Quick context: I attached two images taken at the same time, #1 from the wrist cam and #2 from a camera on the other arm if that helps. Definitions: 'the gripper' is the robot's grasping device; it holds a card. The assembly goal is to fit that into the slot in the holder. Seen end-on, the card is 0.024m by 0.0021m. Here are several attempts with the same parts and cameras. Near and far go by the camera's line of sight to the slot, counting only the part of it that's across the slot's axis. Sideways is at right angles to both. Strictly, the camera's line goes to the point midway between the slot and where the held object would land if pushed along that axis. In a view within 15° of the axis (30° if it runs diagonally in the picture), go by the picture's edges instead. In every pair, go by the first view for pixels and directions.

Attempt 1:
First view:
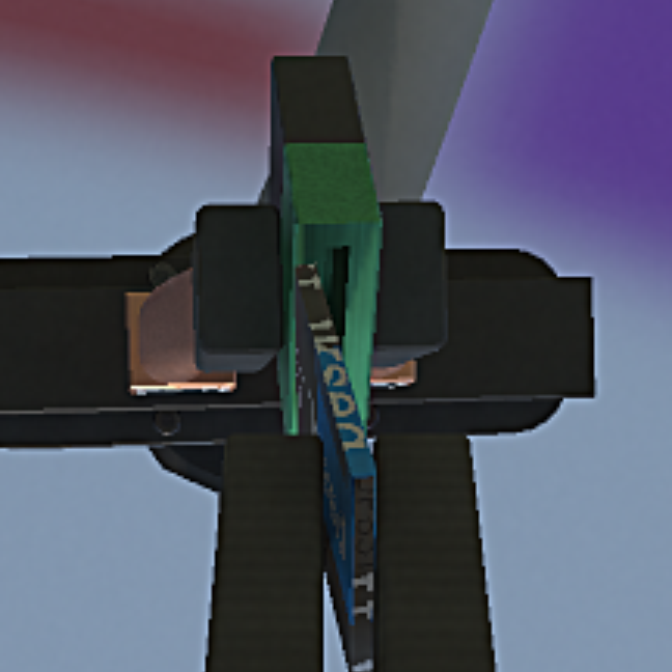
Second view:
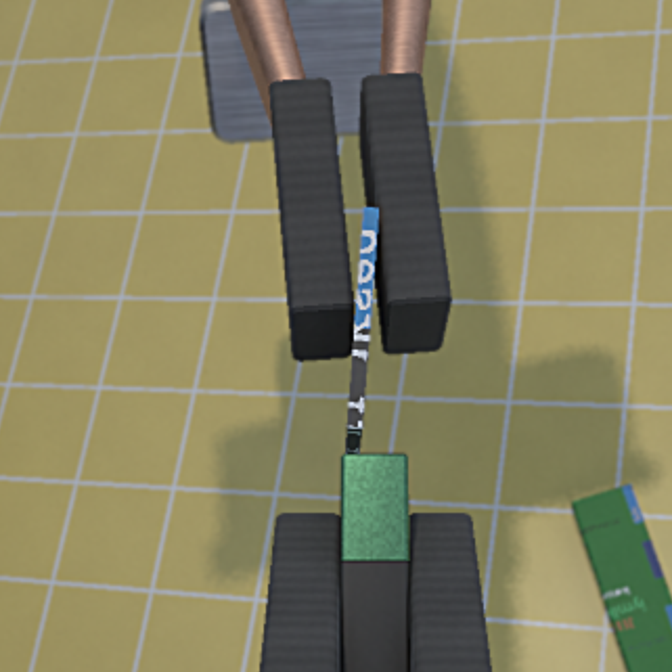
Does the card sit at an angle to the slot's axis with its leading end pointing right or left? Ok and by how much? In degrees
4° left
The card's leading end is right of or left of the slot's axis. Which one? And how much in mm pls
2.9 mm left
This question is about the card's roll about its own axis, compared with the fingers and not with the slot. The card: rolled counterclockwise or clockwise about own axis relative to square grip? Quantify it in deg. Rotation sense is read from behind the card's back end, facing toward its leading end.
0°
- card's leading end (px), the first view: [305, 366]
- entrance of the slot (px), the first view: [332, 346]
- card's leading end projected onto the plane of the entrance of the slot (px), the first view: [302, 343]

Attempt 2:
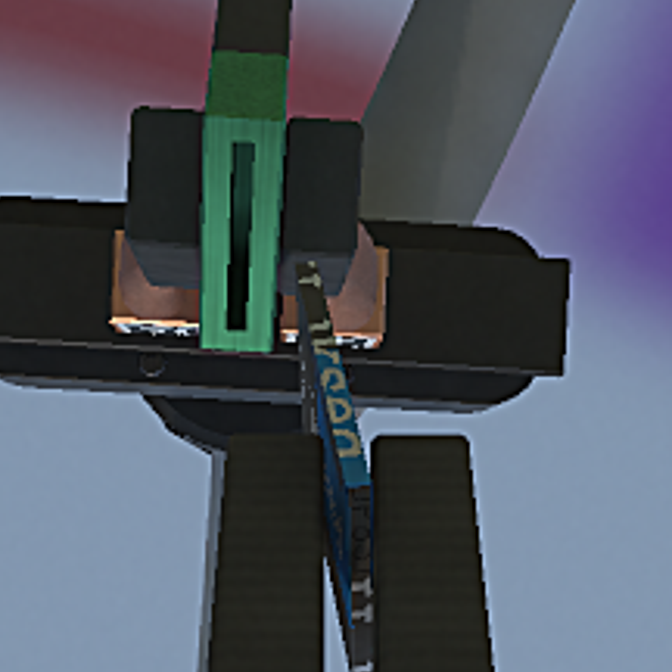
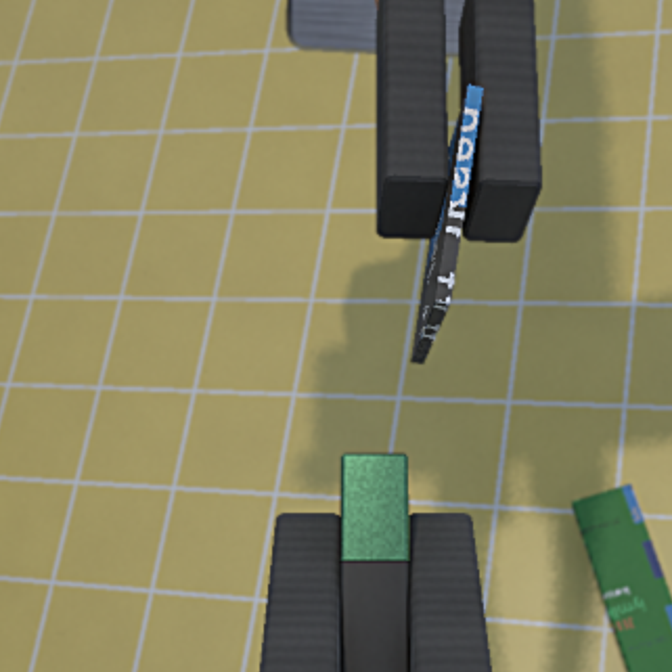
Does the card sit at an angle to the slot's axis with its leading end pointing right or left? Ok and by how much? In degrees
9° left
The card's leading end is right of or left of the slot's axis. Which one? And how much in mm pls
8.0 mm right
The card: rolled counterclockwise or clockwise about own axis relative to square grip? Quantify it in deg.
1° counterclockwise
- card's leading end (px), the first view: [309, 361]
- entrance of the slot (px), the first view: [239, 240]
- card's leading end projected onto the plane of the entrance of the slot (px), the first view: [312, 241]

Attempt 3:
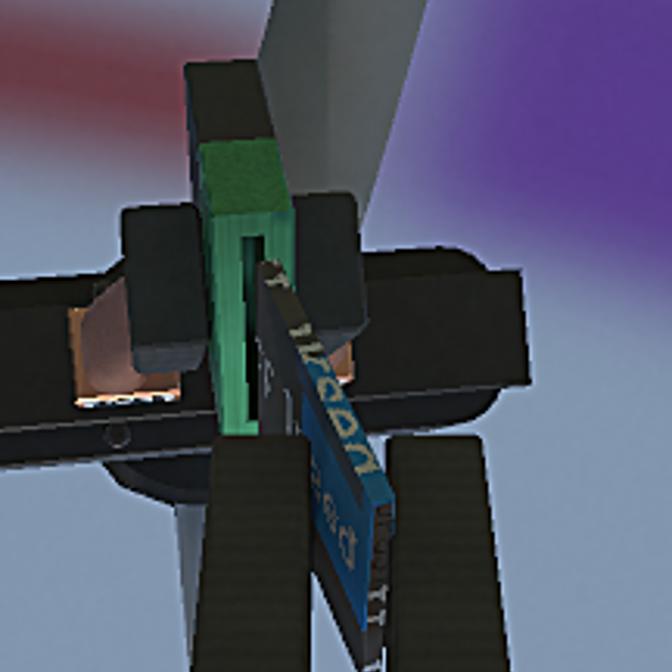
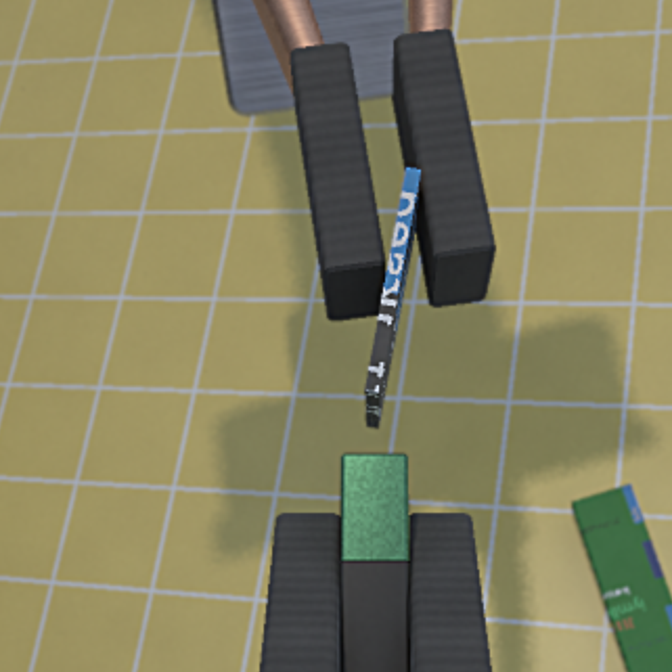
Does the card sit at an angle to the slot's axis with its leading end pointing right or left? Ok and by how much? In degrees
10° left
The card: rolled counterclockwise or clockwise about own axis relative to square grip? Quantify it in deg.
2° clockwise
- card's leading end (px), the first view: [267, 354]
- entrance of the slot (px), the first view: [255, 333]
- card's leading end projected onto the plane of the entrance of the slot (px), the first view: [253, 283]

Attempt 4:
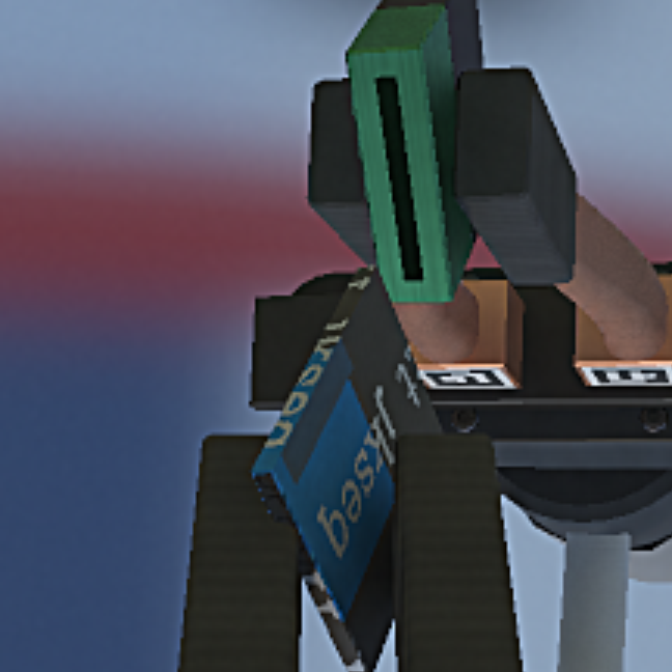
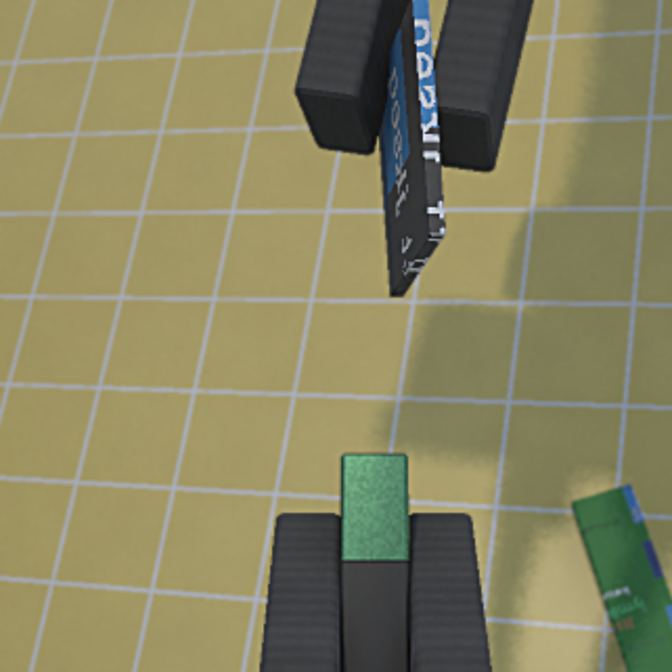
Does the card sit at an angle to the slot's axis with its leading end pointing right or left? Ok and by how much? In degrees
1° right
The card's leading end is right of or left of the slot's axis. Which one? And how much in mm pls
8.9 mm right
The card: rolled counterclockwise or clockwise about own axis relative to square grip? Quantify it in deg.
21° counterclockwise
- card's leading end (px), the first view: [408, 367]
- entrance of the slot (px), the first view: [400, 182]
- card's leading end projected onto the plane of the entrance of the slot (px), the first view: [458, 245]
